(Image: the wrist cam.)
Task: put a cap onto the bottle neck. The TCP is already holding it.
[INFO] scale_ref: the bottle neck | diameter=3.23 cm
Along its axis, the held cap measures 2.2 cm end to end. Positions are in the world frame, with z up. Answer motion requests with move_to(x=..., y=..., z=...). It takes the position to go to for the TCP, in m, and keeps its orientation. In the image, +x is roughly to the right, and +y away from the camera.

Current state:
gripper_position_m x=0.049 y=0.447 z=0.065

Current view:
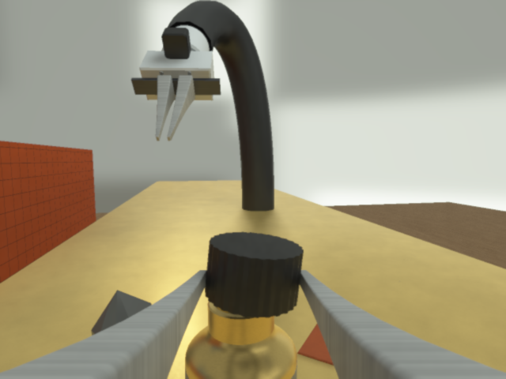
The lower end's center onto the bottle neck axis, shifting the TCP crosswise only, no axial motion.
move_to(x=0.042, y=0.463, z=0.065)
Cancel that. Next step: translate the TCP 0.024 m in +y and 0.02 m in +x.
move_to(x=0.069, y=0.471, z=0.065)
